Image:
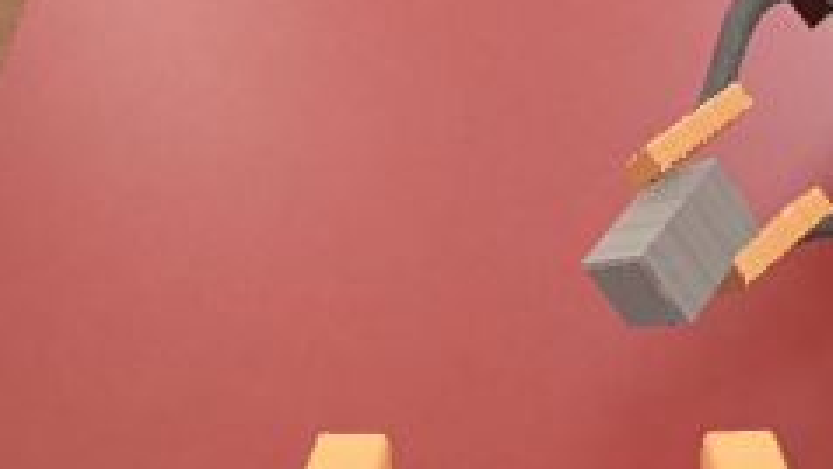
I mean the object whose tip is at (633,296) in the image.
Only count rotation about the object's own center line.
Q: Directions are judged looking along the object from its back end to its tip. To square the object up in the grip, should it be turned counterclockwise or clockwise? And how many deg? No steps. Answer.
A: 19° clockwise
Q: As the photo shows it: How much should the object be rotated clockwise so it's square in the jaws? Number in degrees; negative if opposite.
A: -19
